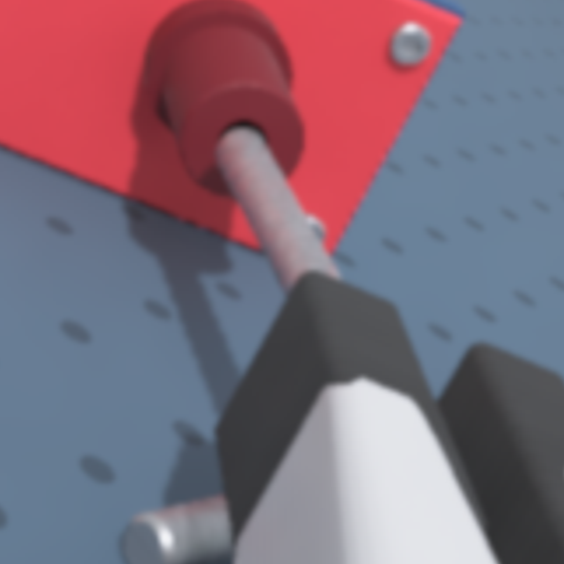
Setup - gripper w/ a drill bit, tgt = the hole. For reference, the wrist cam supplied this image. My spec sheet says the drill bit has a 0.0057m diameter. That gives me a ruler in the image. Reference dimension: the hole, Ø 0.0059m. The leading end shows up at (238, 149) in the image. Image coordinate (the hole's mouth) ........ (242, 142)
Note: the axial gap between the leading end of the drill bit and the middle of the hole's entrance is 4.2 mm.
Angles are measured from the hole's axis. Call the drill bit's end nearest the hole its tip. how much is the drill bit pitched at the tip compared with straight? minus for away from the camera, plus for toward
+5°

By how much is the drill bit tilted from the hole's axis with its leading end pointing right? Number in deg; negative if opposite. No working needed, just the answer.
-5

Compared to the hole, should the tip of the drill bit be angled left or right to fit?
Right.

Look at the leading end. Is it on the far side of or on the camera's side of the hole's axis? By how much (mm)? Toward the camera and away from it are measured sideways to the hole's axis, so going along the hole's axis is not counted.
Camera's side, 1.4 mm

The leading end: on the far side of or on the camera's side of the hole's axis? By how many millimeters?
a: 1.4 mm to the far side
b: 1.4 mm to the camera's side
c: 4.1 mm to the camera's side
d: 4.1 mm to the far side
b

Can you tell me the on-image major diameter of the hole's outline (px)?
50 px

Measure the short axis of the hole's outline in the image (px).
45 px

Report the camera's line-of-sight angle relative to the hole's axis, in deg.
26°

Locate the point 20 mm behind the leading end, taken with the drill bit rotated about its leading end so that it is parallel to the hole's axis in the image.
(267, 232)

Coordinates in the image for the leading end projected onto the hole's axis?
(248, 157)

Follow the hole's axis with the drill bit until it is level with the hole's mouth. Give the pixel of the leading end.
(233, 134)
